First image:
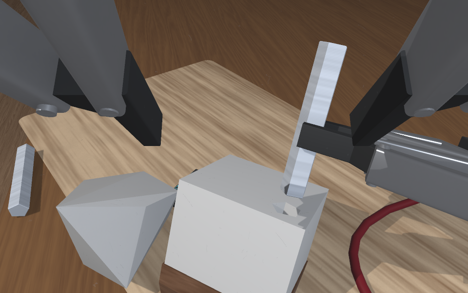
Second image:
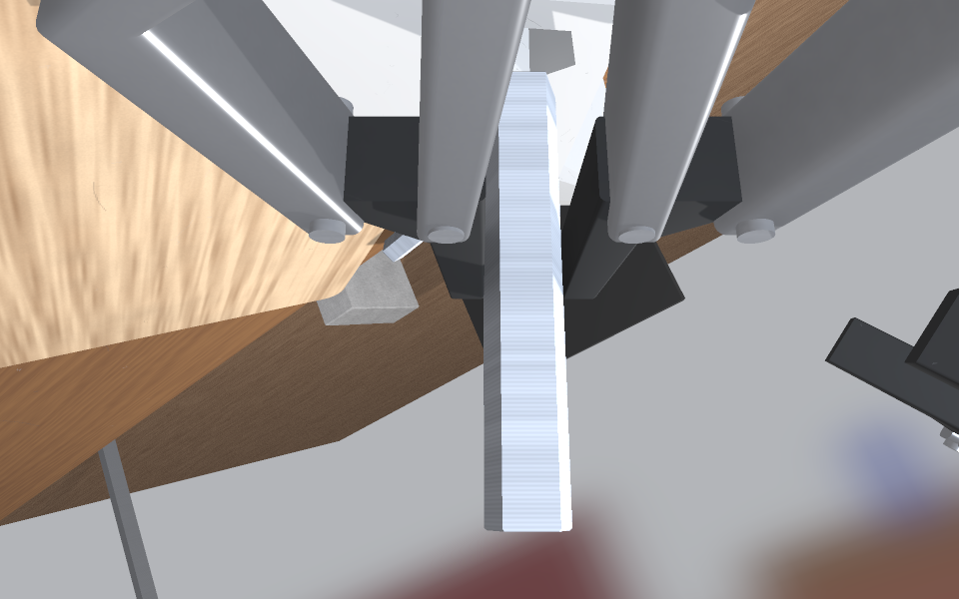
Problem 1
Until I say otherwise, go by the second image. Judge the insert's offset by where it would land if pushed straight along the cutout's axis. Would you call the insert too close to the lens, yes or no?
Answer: Yes

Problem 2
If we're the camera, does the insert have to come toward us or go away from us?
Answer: away from us

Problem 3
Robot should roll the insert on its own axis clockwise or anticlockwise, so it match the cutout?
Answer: clockwise

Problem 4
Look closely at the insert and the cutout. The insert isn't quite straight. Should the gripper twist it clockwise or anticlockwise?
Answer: clockwise

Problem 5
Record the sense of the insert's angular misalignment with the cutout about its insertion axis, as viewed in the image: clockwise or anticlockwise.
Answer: anticlockwise

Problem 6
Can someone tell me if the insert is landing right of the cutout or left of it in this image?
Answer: It's landing left of it.
